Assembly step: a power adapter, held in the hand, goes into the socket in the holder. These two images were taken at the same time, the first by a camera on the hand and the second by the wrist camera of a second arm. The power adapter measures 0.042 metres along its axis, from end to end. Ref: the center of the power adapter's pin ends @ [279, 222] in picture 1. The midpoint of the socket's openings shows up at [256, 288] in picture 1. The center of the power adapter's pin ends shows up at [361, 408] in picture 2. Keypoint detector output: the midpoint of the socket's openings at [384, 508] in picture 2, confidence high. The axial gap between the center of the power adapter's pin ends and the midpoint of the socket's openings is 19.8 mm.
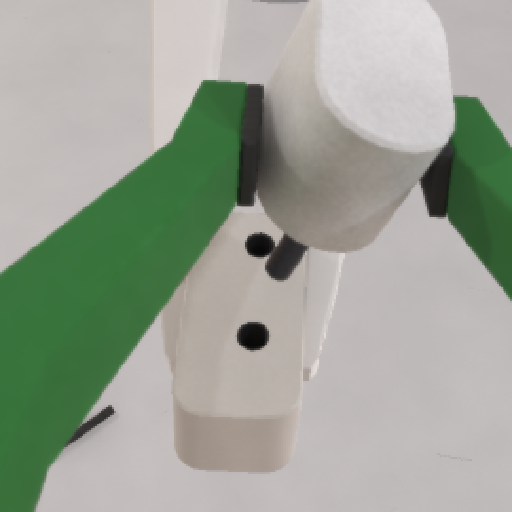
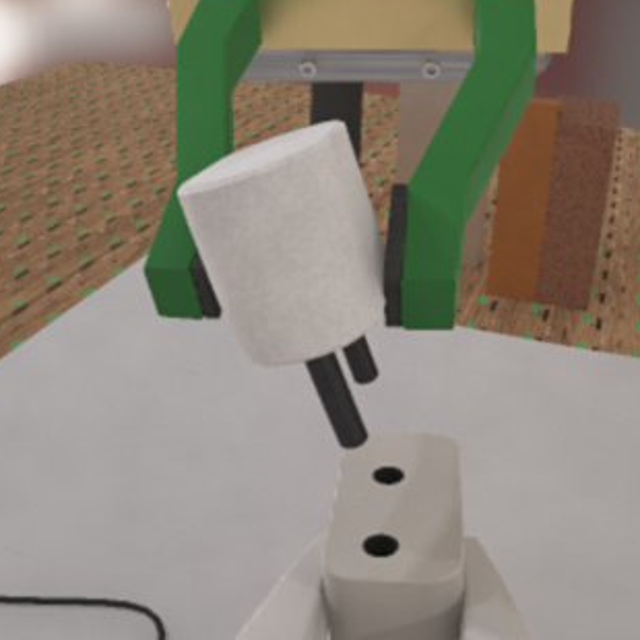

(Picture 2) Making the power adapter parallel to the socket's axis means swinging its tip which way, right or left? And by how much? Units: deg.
18° left
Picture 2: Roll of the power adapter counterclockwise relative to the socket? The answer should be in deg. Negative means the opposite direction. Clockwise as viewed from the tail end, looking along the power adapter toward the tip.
0
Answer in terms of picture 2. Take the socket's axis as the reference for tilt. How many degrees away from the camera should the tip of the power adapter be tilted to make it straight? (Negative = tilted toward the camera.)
2°
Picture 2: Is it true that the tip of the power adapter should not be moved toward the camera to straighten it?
Yes
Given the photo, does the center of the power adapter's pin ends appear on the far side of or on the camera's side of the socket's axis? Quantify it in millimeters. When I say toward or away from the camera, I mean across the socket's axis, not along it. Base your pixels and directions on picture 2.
1 mm to the far side
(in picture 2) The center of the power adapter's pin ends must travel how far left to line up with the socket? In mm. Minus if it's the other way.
-3
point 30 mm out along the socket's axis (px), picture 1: [262, 179]
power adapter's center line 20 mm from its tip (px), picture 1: [325, 147]
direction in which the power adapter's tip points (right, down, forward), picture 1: [-0.38, 0.68, 0.62]
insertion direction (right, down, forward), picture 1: [-0.08, 0.74, 0.67]
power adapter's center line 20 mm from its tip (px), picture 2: [316, 293]
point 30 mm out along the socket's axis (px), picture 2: [381, 351]
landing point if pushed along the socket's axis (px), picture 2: [365, 506]
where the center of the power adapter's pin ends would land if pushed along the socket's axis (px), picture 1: [274, 290]
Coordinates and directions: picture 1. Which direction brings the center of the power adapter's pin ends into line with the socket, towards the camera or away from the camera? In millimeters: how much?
0 mm
